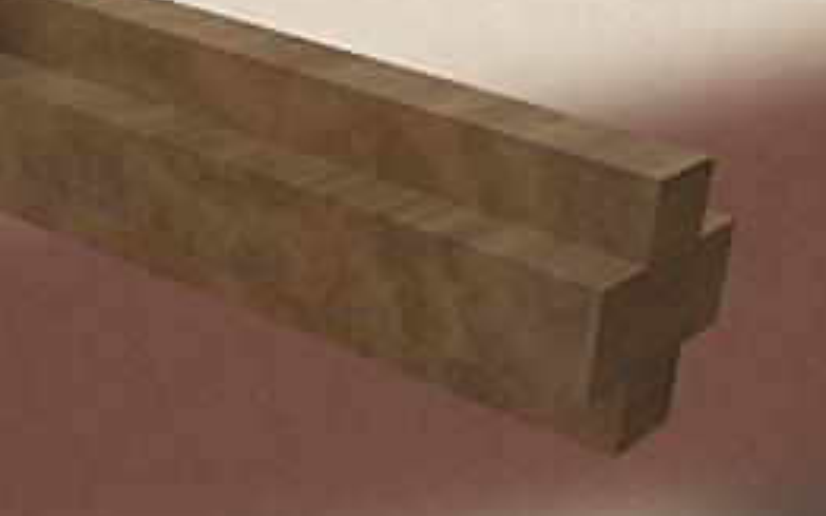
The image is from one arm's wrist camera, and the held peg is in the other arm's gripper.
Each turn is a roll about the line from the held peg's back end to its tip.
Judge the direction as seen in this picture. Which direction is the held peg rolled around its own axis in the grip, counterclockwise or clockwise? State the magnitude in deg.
27 degrees counterclockwise
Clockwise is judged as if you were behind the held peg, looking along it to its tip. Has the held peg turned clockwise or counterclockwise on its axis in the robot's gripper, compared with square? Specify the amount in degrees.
27 degrees clockwise
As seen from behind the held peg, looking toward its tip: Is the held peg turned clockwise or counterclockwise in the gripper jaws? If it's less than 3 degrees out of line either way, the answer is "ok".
clockwise
